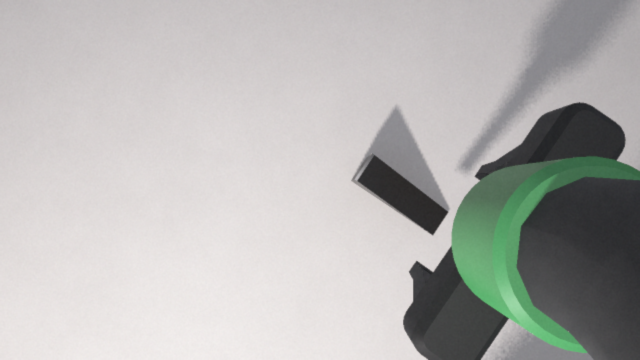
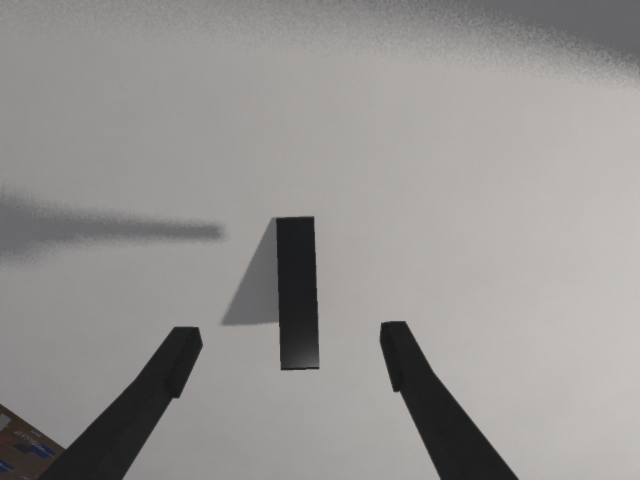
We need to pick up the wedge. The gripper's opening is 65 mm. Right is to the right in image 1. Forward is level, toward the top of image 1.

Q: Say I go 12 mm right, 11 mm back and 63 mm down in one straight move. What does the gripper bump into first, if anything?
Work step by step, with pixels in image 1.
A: Path of the gripper's tip: [451, 222] to [445, 231]
Height above the table: 84 mm to 21 mm
Nothing is in the way.
Answer: Nothing
